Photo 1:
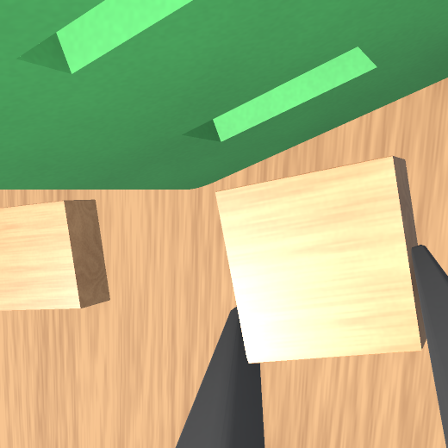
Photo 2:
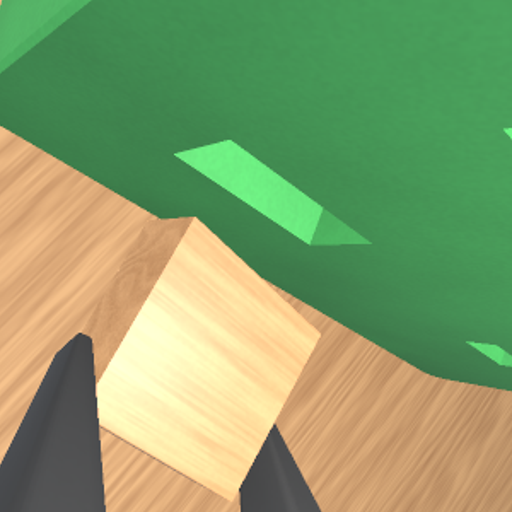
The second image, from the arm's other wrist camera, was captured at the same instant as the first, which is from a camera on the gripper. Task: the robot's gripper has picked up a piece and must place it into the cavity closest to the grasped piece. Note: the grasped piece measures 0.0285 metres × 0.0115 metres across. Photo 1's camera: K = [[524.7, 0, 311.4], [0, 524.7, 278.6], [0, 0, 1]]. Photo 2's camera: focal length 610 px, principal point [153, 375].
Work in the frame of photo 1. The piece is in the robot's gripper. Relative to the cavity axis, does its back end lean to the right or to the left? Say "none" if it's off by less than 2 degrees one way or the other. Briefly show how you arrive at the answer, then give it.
Leading end at [310, 175]
20 mm back along its center line: [331, 297]
If it were straight, that would be at [352, 293]
The difference has a component of 21.8 px to the left
At about 6.18 px/mm, that's 21.8 / 6.18 = 3.5 mm
Its back end leans asin(3.5 / 20) = 10° that way, so its leading end points to the right
=> left
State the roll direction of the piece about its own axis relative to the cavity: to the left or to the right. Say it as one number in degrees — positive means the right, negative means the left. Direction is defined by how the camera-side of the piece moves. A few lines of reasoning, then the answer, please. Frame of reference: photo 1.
Across its leading end, its midline runs from [231, 191] to [399, 157]
Matched to the cavity, that would run from [231, 191] to [399, 157]
So it's rolled about 0°
=> 0
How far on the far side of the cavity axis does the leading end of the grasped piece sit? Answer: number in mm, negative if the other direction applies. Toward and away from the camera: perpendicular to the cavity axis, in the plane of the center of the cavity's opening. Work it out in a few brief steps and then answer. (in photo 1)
Photo 1: leading end at [310, 175], cavity at [280, 100]
Photo 2: leading end at [237, 278], cavity at [275, 200]
Let g be the gap along the axis, d the offset away from photo 1's camera, and s the offset to the right in photo 1
s ≈ 0.6 mm
In photo 1 it looks 12.1 mm out along the axis: 0.96 g + 0.28 d = 12.1
In photo 2 it looks -1.3 mm across the axis (right is positive): -0.83 d + 0.56 s = -1.3
Solving: g = 12.0 mm, d = 2.0 mm
=> 2.0
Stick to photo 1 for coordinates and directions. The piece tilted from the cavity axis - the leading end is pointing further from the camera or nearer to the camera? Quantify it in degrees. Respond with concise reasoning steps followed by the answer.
If it were straight, the piece would be seen about 82° from end-on
It's seen about 86° from end-on
Its back end leans 86 - 82 = 4° further from the camera, so its leading end points nearer to the camera
=> nearer, 4 degrees
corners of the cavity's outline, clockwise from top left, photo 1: [181, 134], [357, 46], [377, 67], [221, 141]
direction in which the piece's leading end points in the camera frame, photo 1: [-0.17, -0.98, -0.12]
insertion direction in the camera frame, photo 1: [-0.34, -0.94, -0.04]
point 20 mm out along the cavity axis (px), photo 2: [227, 331]
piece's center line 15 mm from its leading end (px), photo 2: [187, 367]
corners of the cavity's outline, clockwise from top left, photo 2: [173, 154], [230, 139], [372, 243], [309, 245]
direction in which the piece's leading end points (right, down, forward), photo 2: [0.49, -0.86, 0.13]
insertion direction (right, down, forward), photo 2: [0.35, -0.94, 0.03]
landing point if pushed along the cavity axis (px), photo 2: [265, 201]
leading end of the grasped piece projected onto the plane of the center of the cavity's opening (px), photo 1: [285, 102]
